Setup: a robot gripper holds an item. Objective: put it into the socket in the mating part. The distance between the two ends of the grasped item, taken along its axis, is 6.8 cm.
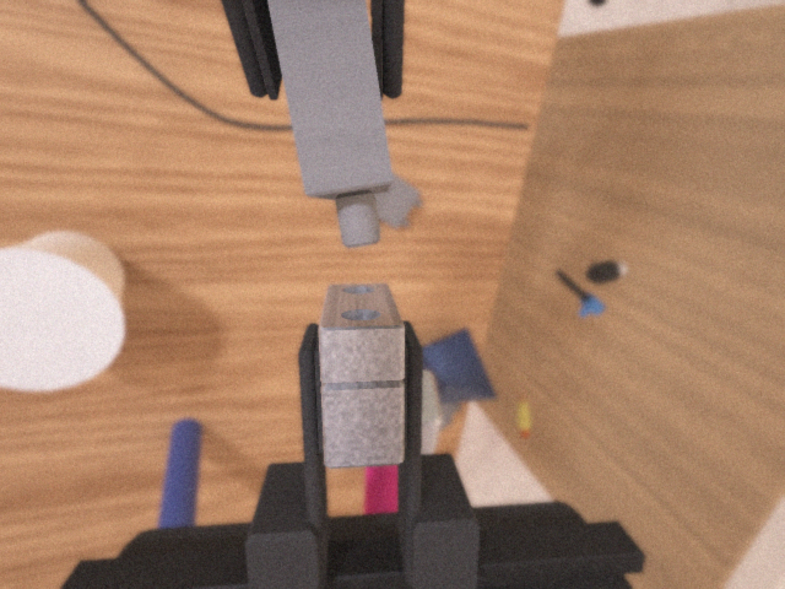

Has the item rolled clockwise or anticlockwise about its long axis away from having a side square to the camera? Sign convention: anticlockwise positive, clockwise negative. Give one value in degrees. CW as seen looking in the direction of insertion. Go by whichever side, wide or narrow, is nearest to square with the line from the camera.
-3
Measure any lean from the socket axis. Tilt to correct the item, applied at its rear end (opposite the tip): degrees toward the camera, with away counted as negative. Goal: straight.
3°
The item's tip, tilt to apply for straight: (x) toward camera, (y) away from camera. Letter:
y
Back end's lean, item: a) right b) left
b
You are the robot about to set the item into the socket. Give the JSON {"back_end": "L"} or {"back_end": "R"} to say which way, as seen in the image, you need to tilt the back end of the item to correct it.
{"back_end": "R"}
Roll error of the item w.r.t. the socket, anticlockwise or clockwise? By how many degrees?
4 degrees clockwise
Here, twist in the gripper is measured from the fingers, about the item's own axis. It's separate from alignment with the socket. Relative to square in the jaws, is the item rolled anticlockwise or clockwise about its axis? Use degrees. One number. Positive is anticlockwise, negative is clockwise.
+1
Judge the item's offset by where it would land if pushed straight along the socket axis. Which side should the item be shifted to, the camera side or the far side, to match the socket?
The far side, 4 mm.
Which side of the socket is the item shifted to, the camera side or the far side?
The camera side, 4 mm.
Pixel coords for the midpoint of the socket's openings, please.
[359, 301]
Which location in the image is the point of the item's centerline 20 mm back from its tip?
[344, 121]
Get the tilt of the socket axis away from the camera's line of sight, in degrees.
75
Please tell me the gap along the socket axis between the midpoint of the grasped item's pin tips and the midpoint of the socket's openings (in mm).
12
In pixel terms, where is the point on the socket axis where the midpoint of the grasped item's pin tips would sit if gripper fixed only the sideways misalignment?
[358, 238]
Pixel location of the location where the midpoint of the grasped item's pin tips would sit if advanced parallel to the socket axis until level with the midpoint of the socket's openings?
[365, 305]
